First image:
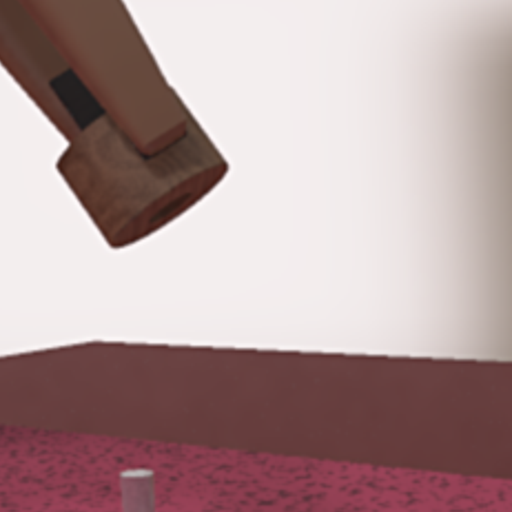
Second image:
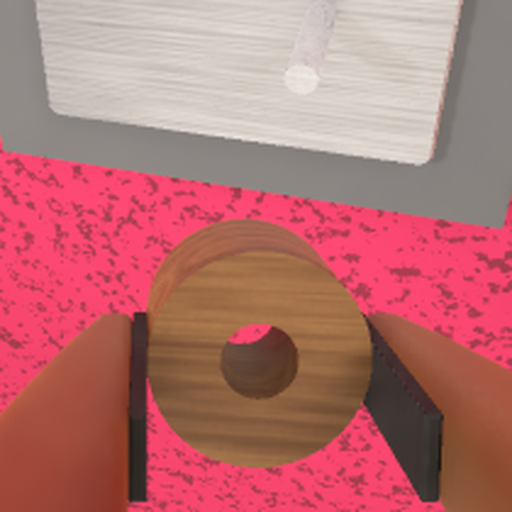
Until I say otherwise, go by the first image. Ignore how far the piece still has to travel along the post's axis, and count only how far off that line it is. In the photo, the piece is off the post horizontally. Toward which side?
The right side

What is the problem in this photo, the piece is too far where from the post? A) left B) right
B

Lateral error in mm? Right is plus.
9.6 mm

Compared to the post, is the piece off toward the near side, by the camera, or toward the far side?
Toward the far side, 1.6 mm.

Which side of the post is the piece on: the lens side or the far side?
the far side

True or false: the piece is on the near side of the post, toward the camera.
False

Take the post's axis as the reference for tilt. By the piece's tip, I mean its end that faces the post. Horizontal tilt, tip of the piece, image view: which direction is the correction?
Left

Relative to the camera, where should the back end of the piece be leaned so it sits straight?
Toward the camera

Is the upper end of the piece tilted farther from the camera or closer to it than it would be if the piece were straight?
farther

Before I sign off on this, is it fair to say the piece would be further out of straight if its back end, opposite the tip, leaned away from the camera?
Yes
